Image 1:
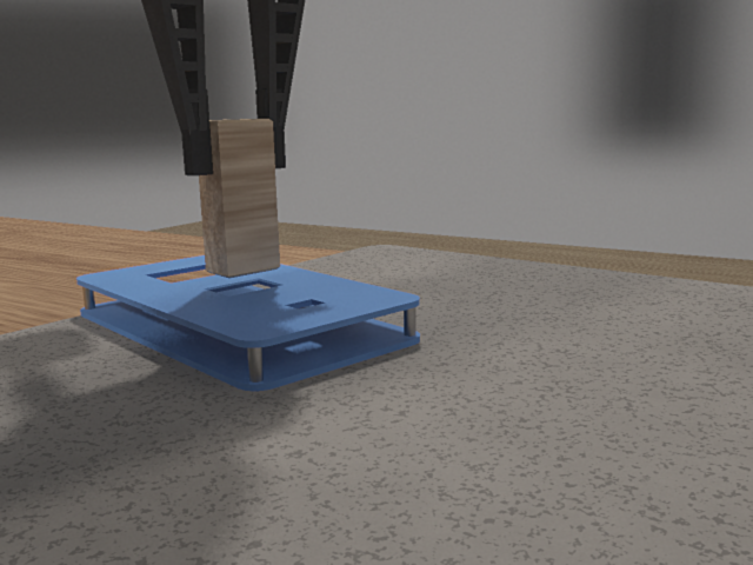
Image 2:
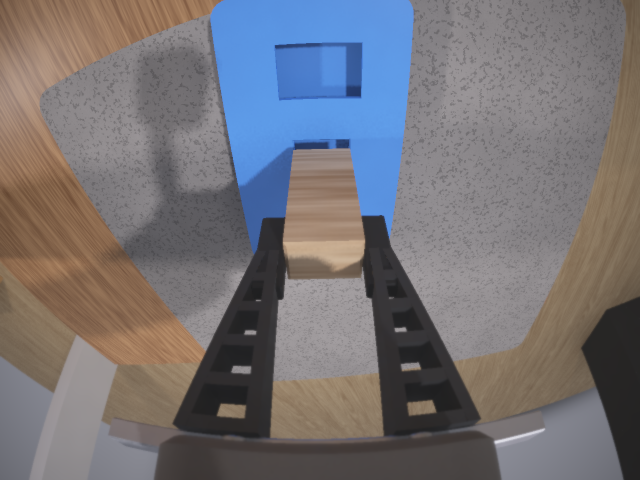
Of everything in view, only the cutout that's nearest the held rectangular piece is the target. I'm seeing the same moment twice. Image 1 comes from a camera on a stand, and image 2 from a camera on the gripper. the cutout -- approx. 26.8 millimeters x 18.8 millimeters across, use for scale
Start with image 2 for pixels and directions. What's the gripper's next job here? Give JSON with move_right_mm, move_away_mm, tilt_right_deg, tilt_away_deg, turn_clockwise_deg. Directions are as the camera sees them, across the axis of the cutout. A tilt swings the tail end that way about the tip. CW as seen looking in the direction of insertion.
{"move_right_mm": 0.0, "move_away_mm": -0.1, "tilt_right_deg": 0, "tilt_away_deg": 0, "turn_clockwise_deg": 0}

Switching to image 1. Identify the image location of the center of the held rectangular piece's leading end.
(243, 271)

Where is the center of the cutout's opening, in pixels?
(244, 286)

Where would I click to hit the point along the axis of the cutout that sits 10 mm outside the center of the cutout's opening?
(242, 264)

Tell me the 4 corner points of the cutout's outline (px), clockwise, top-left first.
(206, 288), (257, 278), (281, 284), (229, 295)

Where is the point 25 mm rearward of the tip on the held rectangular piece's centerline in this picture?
(239, 214)

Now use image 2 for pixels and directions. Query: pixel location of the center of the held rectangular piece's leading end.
(322, 164)

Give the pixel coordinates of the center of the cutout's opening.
(321, 157)

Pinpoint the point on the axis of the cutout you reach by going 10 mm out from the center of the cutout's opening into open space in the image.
(322, 167)

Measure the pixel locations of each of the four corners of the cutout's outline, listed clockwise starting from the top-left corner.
(293, 141), (349, 140), (348, 172), (296, 173)

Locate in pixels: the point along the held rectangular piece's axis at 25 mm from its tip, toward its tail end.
(322, 194)

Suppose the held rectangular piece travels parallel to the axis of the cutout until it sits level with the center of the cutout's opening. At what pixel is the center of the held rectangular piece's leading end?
(321, 157)

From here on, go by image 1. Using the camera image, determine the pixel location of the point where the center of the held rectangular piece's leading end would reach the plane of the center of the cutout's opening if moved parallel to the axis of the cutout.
(244, 286)
